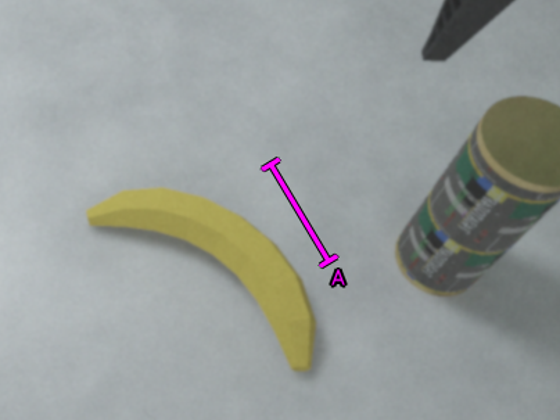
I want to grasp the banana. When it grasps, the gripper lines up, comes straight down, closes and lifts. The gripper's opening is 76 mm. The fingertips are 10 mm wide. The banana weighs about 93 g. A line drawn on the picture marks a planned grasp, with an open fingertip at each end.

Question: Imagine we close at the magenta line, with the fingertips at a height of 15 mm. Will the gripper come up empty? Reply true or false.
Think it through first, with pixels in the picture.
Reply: Open fingertips: [270, 164] and [328, 261]
Way in: clear.
Between the pads: nothing. They close 17 mm to the side of it.
Answer: true
